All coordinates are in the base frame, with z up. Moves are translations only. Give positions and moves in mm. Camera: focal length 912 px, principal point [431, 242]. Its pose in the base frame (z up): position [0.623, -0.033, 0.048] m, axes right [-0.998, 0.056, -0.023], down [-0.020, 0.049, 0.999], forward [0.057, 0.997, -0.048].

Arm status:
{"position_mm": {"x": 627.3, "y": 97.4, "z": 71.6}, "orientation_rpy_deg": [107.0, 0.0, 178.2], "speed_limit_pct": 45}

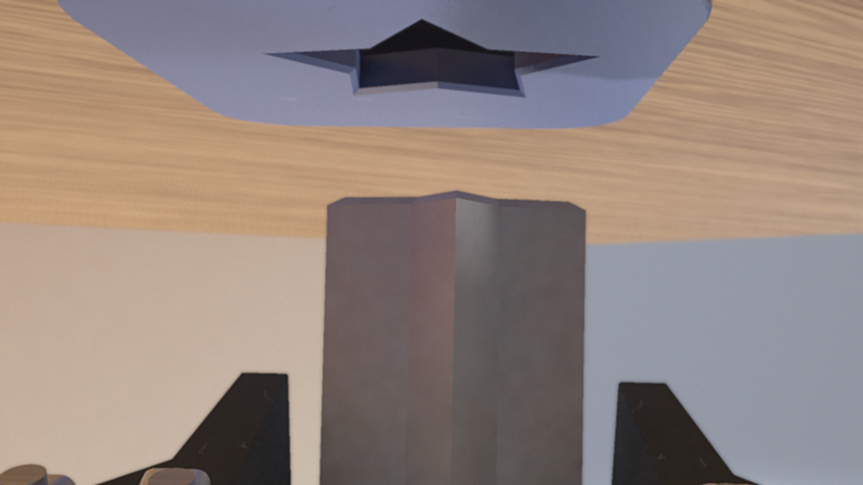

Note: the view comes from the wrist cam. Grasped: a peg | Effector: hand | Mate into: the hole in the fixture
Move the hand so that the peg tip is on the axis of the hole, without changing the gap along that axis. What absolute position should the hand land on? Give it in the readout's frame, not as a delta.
{"x": 631.1, "y": 100.2, "z": 71.6}
